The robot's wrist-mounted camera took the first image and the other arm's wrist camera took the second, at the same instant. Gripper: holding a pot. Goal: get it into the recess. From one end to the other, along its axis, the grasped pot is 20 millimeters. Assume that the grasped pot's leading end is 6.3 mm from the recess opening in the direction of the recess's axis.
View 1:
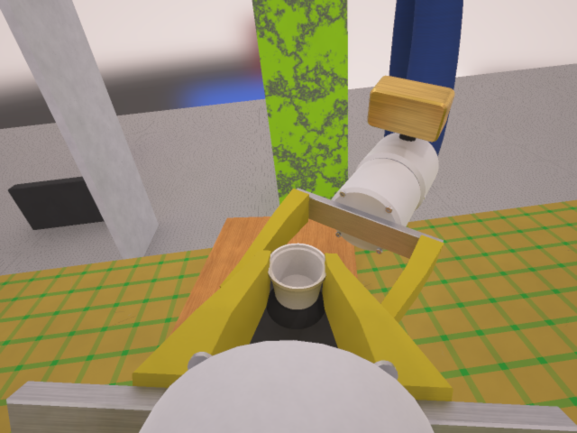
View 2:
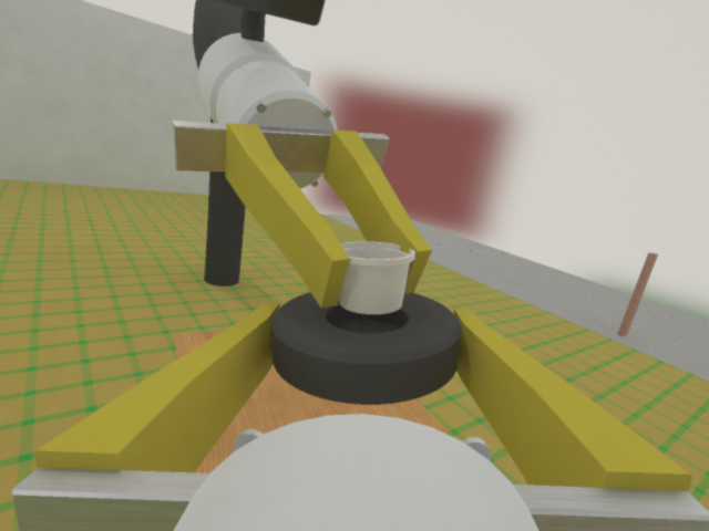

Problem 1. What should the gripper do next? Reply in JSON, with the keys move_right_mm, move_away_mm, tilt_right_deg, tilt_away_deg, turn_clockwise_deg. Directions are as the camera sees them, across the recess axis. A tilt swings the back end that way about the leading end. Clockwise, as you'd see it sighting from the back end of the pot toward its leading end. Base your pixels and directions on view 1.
{"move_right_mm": -0.2, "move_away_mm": -2.7, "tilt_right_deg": 0, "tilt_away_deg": 0, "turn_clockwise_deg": 0}
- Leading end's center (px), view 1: [296, 291]
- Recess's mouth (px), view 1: [296, 302]
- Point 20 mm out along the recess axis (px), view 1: [296, 277]
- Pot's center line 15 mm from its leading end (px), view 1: [297, 271]
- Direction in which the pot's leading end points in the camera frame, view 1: [-0.02, 0.79, 0.61]
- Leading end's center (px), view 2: [370, 302]
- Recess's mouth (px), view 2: [367, 316]
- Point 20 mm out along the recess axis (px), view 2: [368, 265]
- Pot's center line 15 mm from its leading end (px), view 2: [372, 263]
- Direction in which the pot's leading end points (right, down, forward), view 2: [-0.04, 0.97, 0.25]
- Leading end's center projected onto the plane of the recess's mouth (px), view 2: [370, 318]
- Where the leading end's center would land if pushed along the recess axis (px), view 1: [296, 298]
